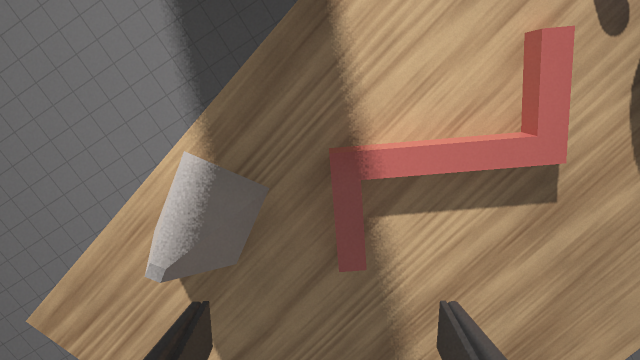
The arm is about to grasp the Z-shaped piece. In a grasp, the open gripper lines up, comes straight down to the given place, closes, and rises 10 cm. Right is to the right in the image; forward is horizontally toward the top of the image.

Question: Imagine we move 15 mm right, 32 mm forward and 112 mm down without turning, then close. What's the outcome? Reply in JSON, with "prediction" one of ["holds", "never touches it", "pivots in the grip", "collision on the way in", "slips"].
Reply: {"prediction": "collision on the way in"}

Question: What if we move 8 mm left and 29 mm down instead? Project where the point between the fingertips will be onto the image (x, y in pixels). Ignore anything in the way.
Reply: [301, 276]

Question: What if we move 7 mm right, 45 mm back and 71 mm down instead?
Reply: [337, 319]

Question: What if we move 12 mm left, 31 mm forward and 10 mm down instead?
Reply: [285, 214]

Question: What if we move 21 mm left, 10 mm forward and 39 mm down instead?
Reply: [269, 240]

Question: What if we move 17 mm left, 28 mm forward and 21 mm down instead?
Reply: [273, 210]

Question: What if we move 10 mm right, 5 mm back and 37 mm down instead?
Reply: [350, 278]

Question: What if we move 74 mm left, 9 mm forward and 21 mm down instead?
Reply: [109, 264]
